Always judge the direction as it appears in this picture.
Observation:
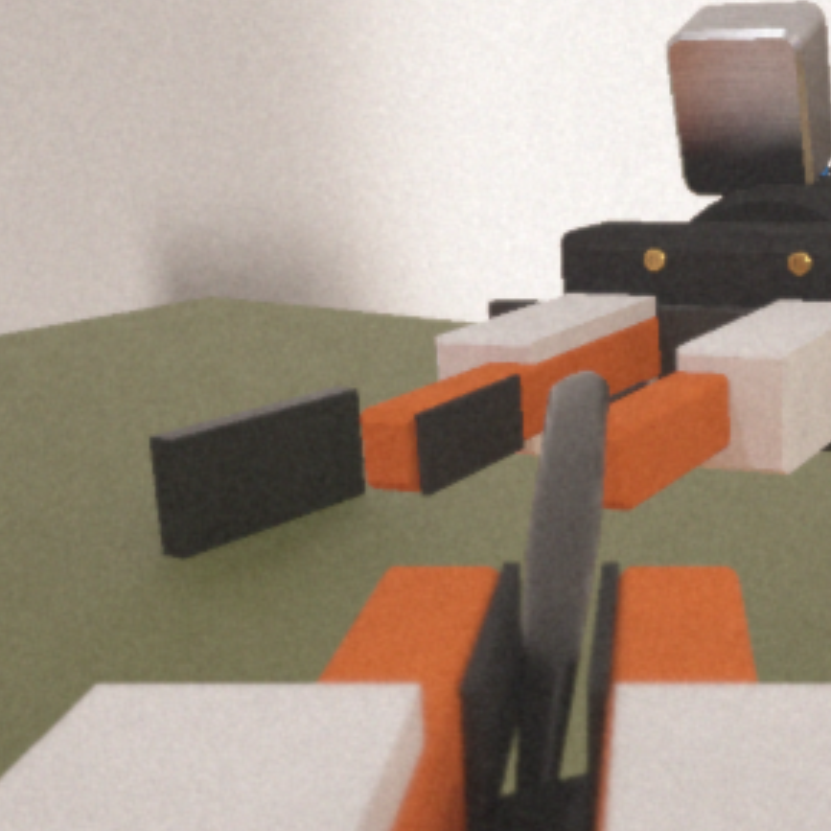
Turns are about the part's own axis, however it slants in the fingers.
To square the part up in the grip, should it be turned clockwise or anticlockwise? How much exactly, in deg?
Clockwise, 18°
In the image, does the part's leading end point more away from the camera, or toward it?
Away
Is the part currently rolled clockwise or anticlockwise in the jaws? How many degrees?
Anticlockwise, 18°
